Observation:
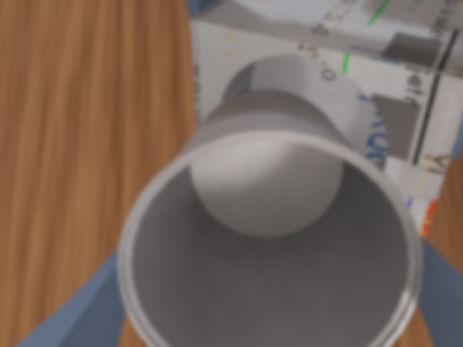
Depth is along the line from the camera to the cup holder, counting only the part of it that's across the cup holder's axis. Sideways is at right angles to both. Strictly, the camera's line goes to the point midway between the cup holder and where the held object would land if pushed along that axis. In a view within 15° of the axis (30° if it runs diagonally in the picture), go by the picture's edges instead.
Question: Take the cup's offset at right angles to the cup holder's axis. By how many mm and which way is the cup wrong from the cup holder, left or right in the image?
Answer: 4 mm left

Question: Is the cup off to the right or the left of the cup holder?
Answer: It's off to the left.

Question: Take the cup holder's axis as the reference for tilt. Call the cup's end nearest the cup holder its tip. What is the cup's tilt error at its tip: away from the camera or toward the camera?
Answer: The tip is off by 26° away from the camera.

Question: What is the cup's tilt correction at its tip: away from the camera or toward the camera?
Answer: The tip needs 26° toward the camera.

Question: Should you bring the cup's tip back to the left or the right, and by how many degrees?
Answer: The right, 12°
